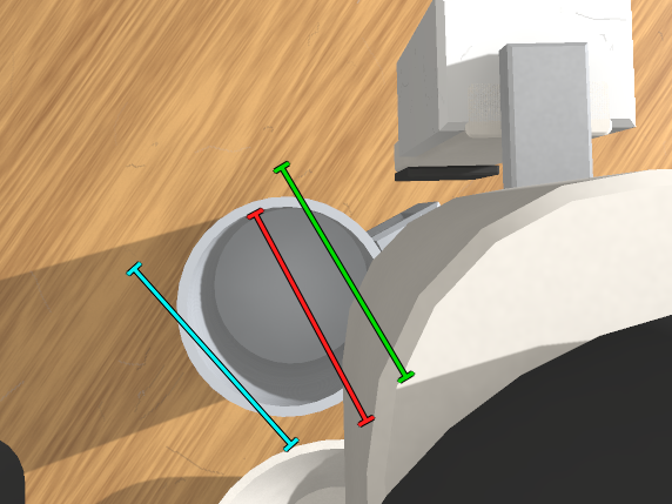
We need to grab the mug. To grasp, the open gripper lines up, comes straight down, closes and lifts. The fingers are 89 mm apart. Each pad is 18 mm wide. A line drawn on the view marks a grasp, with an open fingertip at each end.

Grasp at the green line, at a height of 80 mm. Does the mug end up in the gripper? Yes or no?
Yes
